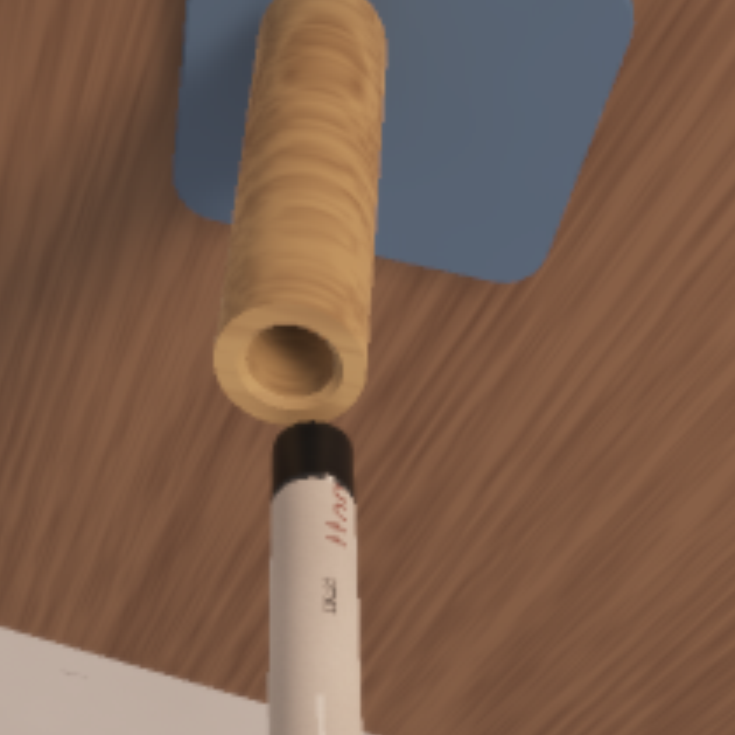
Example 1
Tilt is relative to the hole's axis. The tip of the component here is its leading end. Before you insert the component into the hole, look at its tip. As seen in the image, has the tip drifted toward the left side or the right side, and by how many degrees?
The left side, 4 degrees
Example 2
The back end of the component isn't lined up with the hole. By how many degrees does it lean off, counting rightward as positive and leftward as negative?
+4°
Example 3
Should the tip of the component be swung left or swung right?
It should be swung right.
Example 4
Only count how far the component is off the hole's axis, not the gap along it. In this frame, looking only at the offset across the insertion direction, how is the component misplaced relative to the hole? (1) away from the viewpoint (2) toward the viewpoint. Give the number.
1
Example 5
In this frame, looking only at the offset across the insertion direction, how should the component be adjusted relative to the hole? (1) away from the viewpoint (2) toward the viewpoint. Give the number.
2
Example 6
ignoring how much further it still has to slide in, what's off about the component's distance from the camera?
it's too far
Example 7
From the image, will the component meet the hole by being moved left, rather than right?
Yes
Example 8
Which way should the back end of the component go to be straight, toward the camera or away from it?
Away from the camera, by 3°.
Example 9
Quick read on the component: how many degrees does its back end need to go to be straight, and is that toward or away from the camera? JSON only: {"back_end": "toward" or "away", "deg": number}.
{"back_end": "away", "deg": 3}
